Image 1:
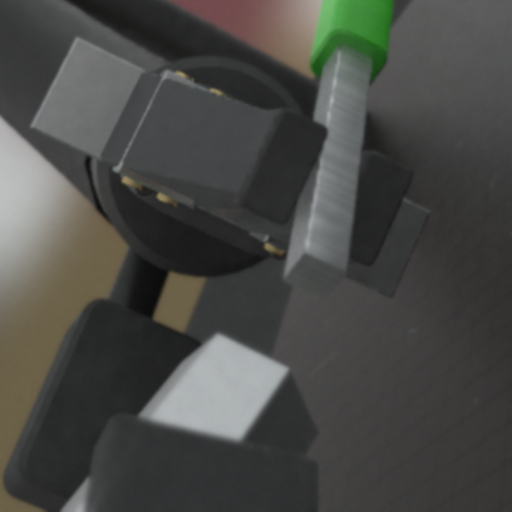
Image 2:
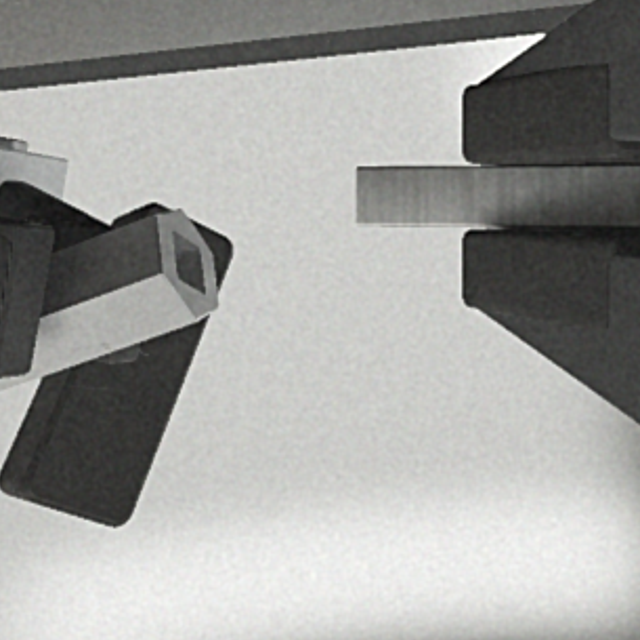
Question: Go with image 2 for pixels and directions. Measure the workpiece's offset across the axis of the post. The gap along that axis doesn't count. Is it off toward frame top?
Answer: No

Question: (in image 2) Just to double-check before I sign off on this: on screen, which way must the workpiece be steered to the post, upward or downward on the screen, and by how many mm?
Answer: Upward, 8 mm

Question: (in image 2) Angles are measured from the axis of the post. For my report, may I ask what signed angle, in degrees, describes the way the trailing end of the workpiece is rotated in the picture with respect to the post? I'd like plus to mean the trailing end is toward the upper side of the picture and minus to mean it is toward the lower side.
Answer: -20°

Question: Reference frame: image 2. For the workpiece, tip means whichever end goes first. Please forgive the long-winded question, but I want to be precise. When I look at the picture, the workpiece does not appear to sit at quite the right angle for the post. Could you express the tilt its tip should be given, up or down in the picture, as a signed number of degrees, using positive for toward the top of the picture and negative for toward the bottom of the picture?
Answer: -20°

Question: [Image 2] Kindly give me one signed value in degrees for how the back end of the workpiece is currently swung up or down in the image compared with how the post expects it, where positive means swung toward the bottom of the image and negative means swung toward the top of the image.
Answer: +20°

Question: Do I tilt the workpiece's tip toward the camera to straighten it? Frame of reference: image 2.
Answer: Yes.

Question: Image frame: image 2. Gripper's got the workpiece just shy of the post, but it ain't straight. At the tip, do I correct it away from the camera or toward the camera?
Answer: Toward

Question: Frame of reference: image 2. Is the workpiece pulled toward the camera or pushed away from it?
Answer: pushed

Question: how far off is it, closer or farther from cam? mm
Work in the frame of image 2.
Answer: farther, 8 mm
